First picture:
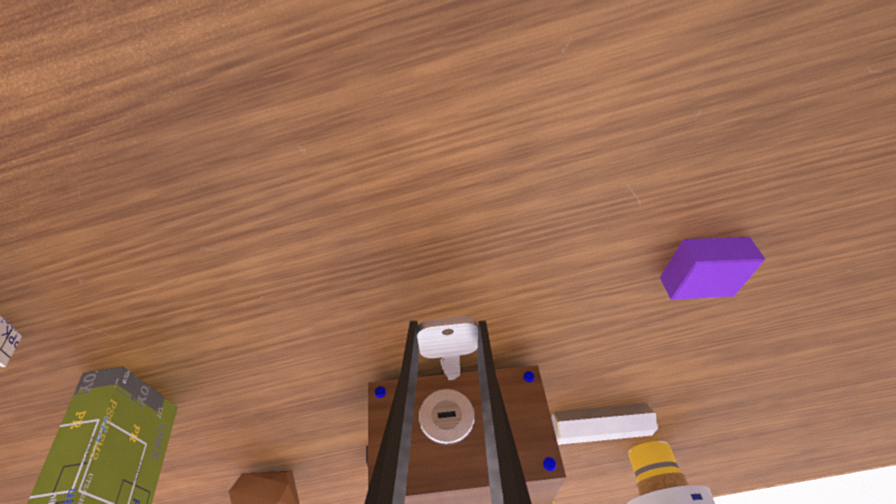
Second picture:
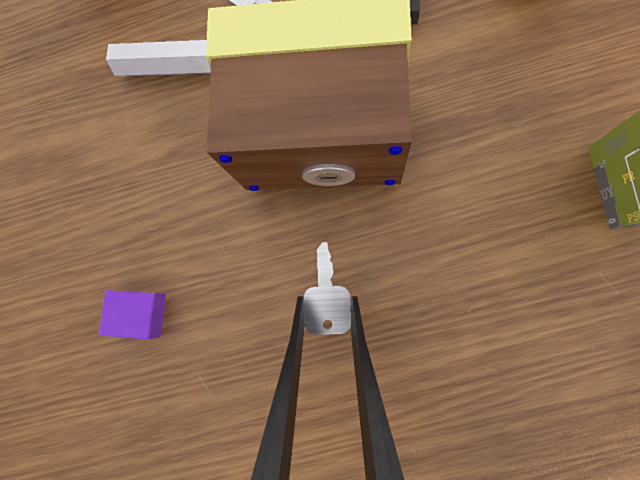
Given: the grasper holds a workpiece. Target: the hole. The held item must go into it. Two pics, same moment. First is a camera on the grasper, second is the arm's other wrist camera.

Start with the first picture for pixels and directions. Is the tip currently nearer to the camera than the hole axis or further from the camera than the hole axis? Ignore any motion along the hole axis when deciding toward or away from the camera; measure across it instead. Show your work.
The first picture: tip at (450, 377), hole at (446, 414)
The second picture: tip at (324, 242), hole at (328, 177)
Let g be the gap along the axis, d the offset away from the first picture's camera, and s the offset to the right in the first picture
s ≈ 1.9 mm
In the first picture it looks 13.4 mm out along the axis: 0.39 g + 0.92 d - 0.01 s = 13.4
In the second picture it looks 28.2 mm out along the axis: 0.94 g + 0.33 d = 28.2
Solving: g = 29.2 mm, d = 2.2 mm
Final answer: further

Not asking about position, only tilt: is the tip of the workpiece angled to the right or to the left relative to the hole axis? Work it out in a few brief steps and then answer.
Tip at (450, 377)
30 mm back along its center line: (447, 336)
If it were straight, that would be at (450, 335)
The difference has a component of 2.6 px to the left
At about 2.99 px/mm, that's 2.6 / 2.99 = 0.9 mm
Its back end leans asin(0.9 / 30) = 2° that way, so its tip points to the right
Final answer: right

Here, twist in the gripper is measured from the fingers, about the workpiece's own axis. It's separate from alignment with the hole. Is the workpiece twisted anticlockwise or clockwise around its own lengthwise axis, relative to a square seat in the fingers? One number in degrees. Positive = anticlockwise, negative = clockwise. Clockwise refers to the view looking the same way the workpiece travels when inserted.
6
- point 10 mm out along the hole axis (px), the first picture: (446, 404)
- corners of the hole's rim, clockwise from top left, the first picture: (437, 412), (455, 410), (456, 416), (437, 418)
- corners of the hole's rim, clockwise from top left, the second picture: (319, 177), (337, 176), (337, 178), (320, 179)
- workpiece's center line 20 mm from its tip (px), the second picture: (326, 288)
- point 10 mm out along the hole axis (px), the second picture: (328, 199)
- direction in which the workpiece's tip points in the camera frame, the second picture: [-0.04, -0.98, 0.17]
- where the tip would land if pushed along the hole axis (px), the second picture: (324, 179)
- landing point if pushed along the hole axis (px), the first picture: (451, 409)
